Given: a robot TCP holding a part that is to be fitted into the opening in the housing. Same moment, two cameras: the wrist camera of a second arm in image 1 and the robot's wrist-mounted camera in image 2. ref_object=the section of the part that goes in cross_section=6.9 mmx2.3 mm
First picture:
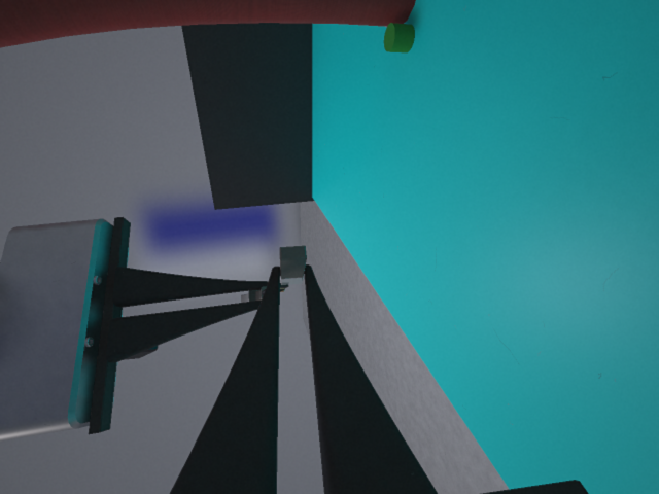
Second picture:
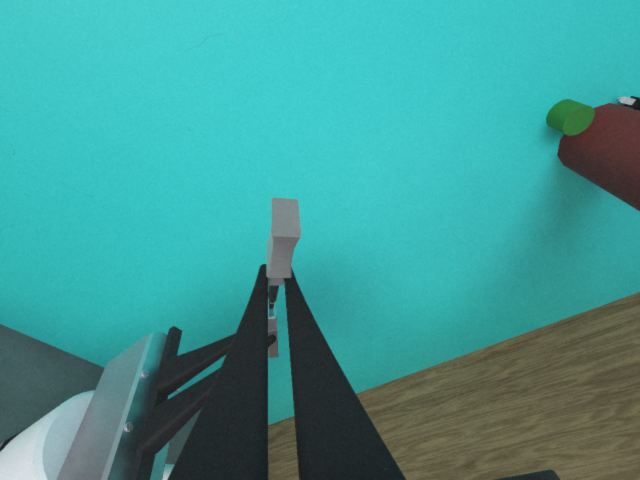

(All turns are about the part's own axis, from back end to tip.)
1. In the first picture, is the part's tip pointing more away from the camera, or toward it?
Toward
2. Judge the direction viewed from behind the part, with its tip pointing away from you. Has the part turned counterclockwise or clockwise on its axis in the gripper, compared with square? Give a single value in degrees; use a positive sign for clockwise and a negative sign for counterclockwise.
1.0
